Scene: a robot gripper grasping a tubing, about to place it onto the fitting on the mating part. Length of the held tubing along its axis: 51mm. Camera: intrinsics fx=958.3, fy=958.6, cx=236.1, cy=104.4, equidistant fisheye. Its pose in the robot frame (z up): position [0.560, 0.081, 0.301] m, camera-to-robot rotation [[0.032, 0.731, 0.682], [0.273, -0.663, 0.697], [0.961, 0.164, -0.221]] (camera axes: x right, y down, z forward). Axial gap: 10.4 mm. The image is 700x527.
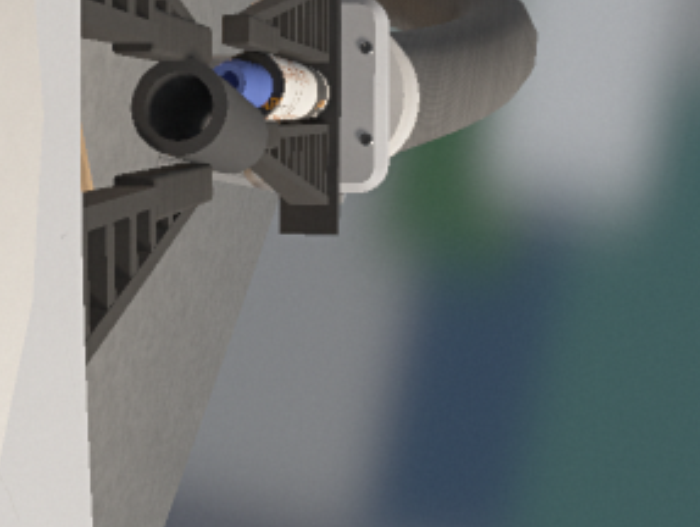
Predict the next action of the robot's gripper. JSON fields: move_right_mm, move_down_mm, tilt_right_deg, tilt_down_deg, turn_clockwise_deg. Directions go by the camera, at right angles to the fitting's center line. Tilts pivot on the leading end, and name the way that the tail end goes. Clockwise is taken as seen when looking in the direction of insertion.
{"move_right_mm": -3.2, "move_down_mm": -12.4, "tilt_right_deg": -3, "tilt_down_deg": 7, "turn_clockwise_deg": 0}
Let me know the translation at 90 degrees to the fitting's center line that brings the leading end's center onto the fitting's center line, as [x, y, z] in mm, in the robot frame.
[-8.6, 7.9, -5.2]
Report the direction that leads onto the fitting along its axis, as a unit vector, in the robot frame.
[0.68, 0.74, 0.00]
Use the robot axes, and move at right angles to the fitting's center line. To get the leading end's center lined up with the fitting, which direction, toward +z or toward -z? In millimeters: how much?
-z, 5 mm
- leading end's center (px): (229, 135)
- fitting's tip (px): (226, 82)
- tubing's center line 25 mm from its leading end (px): (207, 122)
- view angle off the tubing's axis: 12°
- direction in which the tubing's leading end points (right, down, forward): [0.17, 0.13, 0.98]
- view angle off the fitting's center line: 14°
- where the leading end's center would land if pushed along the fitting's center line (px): (239, 134)
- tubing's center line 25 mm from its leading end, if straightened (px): (201, 137)
